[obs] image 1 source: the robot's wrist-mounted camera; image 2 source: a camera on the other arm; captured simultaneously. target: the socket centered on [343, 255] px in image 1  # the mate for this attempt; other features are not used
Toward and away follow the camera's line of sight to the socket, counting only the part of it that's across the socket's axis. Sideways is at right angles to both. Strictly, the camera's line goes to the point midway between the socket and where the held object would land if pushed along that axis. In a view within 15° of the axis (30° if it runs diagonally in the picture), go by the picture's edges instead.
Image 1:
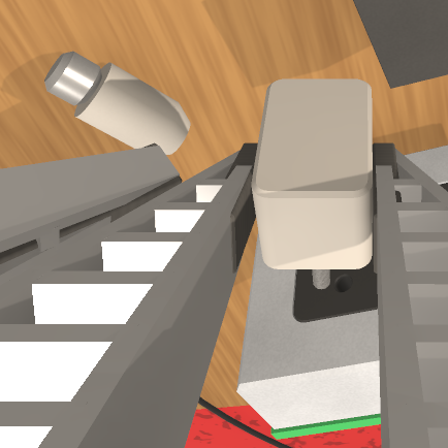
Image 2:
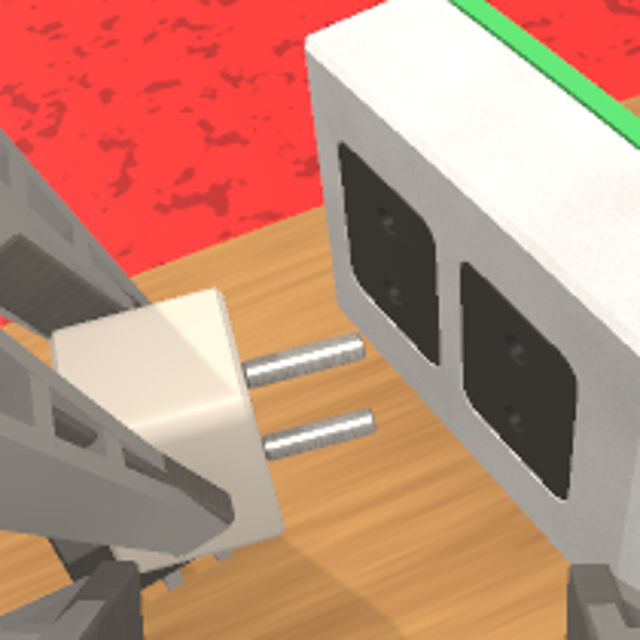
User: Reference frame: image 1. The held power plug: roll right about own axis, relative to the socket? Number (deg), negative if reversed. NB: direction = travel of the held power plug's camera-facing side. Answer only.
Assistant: 0
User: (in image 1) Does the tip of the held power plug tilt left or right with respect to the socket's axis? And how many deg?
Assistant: Left, 17 deg
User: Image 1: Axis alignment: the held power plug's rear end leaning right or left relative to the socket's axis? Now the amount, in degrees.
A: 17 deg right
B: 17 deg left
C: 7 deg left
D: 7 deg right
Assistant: A
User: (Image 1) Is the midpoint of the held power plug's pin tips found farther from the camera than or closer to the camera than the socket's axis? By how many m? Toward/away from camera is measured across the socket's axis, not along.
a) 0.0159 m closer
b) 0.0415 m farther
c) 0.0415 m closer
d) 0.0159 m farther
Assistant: a
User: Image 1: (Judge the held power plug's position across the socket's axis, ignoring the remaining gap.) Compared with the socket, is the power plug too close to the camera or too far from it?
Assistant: Too close
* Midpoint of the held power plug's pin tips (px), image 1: (323, 251)
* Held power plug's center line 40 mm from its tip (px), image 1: (316, 147)
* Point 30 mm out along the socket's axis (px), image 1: (307, 197)
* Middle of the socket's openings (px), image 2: (514, 385)
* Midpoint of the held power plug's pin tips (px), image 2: (368, 383)
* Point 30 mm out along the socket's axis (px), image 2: (367, 472)
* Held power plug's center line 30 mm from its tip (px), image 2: (182, 433)
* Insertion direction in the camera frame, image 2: [0.82, -0.47, 0.33]
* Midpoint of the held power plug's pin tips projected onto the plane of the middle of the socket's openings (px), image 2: (500, 309)
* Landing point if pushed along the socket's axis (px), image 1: (355, 300)
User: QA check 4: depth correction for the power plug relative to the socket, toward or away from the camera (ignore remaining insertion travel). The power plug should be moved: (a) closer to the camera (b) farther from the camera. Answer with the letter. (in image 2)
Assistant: b
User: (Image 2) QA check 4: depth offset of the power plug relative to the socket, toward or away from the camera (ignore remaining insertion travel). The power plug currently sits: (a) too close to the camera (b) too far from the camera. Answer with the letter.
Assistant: a
